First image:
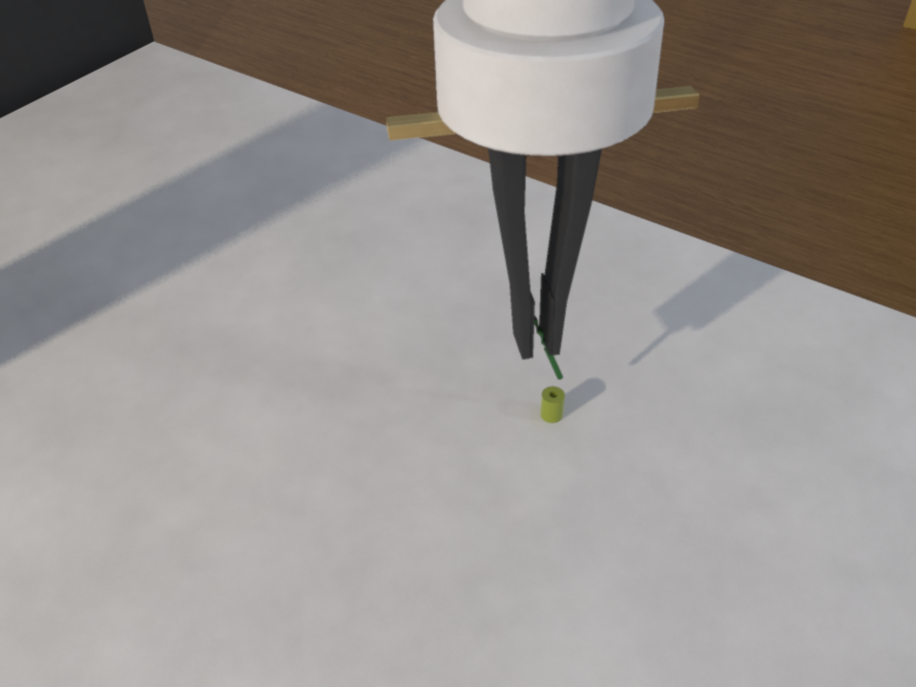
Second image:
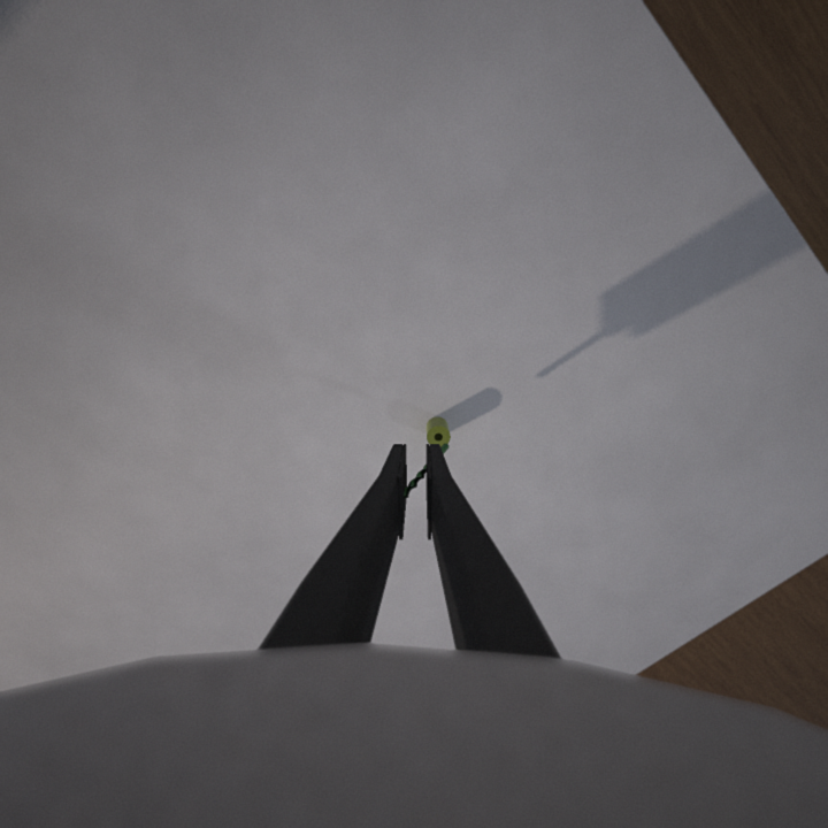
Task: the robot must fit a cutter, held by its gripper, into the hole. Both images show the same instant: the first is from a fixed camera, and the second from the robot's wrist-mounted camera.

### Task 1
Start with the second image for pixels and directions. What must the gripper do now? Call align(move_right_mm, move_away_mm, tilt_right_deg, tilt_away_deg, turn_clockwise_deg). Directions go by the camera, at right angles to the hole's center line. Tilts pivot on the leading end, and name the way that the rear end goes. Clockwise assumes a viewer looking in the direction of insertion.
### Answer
align(-2.8, -0.4, 20, 5, 0)
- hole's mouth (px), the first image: [553, 394]
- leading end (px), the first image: [560, 377]
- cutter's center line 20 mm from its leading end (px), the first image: [548, 351]
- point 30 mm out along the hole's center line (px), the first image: [556, 351]
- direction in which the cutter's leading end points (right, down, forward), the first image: [0.36, 0.64, 0.68]
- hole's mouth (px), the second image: [438, 437]
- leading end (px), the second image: [446, 446]
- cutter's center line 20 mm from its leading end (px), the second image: [432, 462]
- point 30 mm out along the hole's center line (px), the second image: [442, 463]
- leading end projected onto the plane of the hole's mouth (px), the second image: [444, 437]
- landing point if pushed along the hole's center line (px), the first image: [558, 393]
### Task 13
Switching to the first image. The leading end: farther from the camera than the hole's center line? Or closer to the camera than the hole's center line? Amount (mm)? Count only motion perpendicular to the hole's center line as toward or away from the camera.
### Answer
1 mm farther
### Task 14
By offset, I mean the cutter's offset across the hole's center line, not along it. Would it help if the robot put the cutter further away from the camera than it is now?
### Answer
No
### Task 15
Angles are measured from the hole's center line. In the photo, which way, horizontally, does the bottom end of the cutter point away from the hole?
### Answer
Right
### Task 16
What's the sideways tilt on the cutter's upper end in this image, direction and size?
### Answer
Left, 19°
